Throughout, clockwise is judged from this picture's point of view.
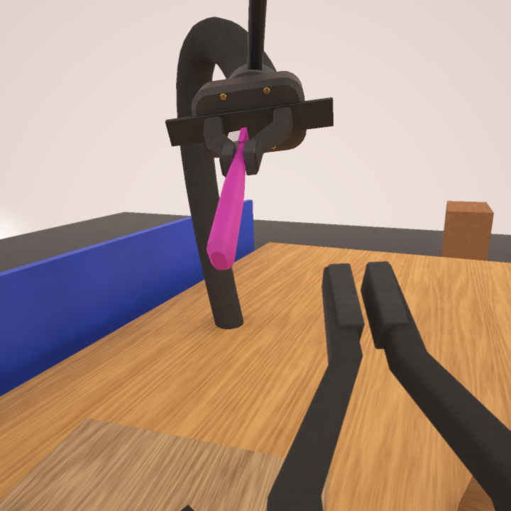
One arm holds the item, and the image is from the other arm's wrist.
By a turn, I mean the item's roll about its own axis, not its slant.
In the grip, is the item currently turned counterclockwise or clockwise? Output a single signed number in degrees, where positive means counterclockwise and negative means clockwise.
4
